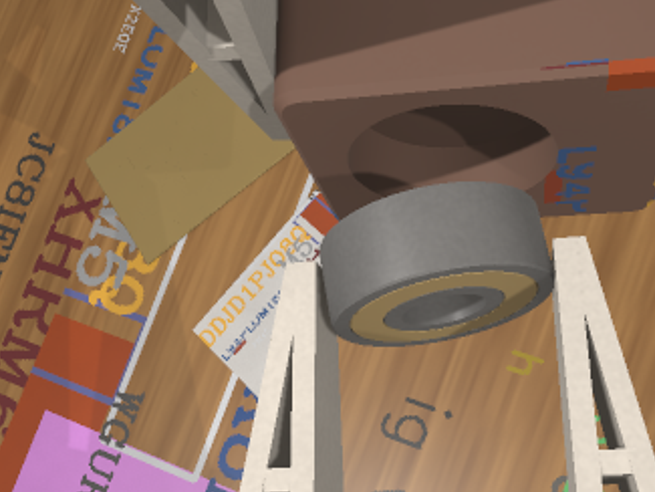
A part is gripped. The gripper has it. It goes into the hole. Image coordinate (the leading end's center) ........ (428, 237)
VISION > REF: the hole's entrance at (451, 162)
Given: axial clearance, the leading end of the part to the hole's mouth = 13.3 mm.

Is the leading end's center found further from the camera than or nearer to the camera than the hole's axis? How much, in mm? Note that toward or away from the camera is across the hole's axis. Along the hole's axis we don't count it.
Nearer, 4.2 mm
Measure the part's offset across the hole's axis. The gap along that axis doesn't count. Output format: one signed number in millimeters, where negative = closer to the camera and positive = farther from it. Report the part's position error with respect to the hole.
-4.2
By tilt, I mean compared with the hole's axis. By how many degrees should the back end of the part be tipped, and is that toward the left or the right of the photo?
11°, toward the left.
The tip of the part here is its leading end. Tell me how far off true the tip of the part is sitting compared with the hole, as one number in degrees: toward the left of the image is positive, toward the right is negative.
11°
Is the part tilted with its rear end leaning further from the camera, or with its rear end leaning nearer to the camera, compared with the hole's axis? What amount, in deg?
Nearer, 1°
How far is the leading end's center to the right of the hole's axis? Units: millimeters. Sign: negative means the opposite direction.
-3.4
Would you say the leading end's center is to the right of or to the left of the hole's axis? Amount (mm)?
Left, 3.4 mm
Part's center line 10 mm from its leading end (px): (443, 305)
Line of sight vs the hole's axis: 62°
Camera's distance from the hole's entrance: 11.9 cm
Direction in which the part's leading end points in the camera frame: [-0.18, -0.95, 0.26]
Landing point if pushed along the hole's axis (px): (427, 148)
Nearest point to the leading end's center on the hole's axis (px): (453, 248)
